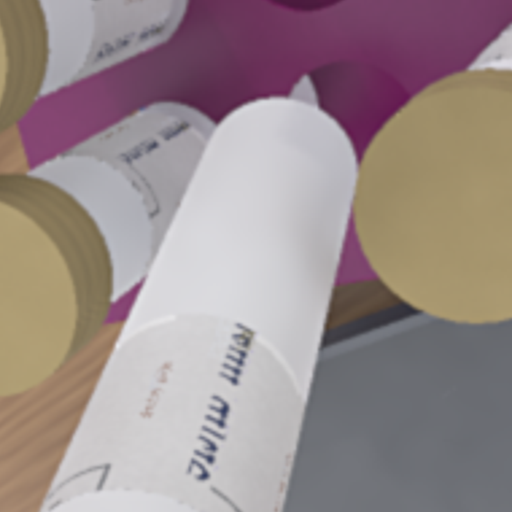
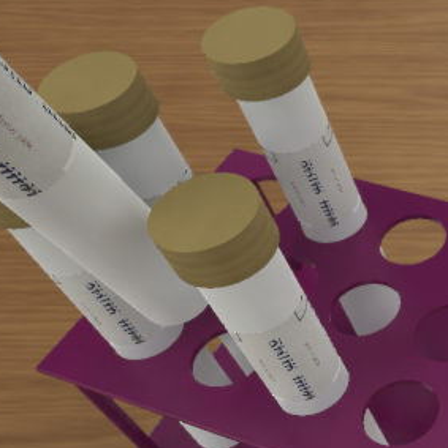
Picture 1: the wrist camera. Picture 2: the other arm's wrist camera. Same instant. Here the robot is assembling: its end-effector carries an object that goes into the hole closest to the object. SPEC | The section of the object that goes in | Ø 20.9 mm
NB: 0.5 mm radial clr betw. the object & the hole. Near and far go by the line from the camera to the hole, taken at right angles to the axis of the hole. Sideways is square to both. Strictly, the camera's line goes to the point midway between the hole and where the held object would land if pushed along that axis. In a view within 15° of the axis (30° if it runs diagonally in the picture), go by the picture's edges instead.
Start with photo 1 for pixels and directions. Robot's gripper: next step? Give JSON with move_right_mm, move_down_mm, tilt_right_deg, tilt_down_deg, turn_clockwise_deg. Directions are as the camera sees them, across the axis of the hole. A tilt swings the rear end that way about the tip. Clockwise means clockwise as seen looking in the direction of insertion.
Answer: {"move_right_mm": 3.3, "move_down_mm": 0.2, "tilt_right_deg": -8, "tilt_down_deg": -10, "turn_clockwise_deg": 0}
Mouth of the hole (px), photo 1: (348, 133)
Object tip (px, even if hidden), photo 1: (280, 168)
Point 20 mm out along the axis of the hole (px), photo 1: (316, 161)
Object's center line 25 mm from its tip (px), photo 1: (254, 247)
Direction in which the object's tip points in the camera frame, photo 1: [0.22, -0.50, 0.84]
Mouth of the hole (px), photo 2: (227, 356)
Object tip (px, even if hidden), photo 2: (178, 292)
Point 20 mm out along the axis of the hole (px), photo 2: (196, 314)
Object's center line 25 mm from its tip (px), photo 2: (127, 246)
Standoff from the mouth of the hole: 26.9 mm
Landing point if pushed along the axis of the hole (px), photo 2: (221, 350)
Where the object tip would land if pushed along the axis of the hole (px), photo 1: (327, 130)
